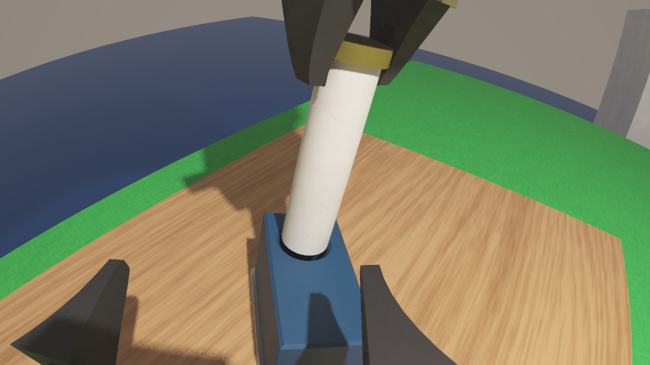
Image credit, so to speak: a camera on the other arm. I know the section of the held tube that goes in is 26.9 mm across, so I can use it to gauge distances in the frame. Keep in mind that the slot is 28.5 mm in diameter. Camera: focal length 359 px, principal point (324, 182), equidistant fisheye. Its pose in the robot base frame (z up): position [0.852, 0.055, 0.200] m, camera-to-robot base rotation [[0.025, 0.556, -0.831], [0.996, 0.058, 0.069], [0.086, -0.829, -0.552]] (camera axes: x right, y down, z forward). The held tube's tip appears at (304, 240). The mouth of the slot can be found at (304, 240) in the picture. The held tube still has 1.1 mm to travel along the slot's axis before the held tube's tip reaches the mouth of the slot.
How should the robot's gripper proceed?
It's lined up and straight, so guide it straight in.
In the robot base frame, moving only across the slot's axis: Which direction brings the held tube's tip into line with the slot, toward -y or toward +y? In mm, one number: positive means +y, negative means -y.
0
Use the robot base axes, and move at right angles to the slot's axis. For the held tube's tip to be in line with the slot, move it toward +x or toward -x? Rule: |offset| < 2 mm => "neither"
neither
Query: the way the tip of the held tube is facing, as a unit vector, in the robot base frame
[0.02, -0.14, -0.99]
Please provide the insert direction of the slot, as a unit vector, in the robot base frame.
[0.02, -0.14, -0.99]
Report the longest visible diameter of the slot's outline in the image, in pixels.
49
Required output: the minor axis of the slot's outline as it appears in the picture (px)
32
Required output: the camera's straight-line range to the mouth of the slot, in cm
20.7 cm
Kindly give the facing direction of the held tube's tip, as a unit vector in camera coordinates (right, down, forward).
[-0.22, 0.82, 0.52]
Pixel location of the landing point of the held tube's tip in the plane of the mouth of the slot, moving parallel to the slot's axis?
(304, 241)
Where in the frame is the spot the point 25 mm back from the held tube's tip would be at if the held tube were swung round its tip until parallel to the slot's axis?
(313, 205)
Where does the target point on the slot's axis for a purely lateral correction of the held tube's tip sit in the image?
(304, 239)
